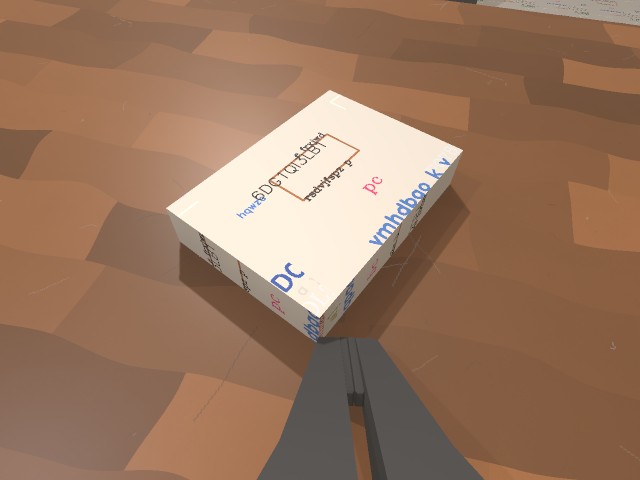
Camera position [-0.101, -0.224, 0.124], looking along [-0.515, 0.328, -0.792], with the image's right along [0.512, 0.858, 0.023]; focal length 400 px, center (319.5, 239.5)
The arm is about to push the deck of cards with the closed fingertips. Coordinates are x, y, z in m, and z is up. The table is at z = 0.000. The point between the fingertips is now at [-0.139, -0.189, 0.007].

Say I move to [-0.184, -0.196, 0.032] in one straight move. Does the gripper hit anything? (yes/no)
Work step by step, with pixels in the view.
Path of the gripper's tip: [346, 342] to [255, 200]
Height above the table: 0.007 m to 0.032 m
After 0.003 m, a finger hits the deck of cards at [318, 330].
Answer: yes

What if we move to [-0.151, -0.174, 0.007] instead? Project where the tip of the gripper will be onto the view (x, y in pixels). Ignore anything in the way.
[363, 291]

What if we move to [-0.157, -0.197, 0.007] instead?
[295, 308]

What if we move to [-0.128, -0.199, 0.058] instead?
[354, 302]
